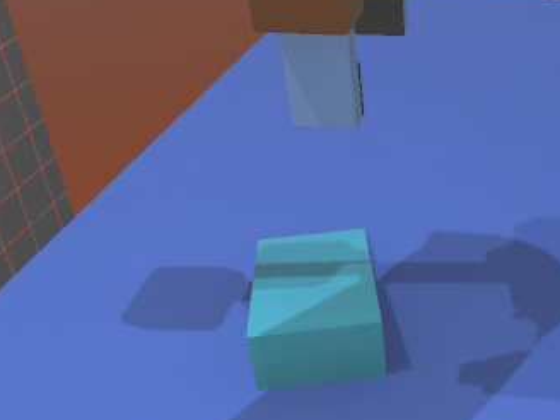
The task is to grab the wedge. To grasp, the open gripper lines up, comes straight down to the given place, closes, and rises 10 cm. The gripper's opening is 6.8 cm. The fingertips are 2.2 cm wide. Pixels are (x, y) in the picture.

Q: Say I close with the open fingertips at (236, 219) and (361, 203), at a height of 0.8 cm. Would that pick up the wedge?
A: No
